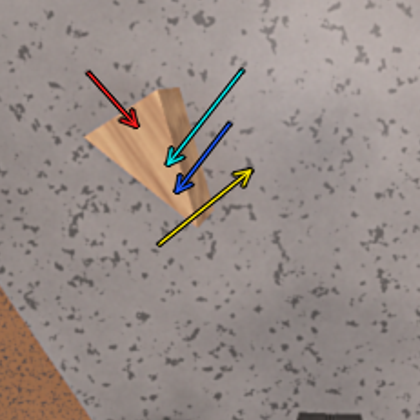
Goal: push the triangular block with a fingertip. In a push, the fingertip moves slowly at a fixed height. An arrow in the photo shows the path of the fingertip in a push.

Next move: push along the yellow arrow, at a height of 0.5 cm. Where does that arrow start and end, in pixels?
From (159, 244) to (250, 170)

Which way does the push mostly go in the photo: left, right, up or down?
right

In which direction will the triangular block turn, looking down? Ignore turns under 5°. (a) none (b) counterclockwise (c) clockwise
b
